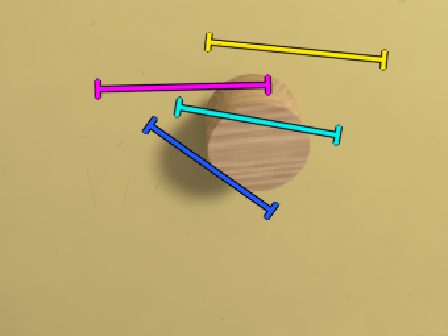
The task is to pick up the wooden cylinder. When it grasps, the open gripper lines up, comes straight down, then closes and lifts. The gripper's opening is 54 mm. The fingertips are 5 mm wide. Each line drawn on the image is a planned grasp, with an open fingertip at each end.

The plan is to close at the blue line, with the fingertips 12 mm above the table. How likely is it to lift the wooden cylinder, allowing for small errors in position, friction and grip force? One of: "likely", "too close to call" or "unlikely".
unlikely
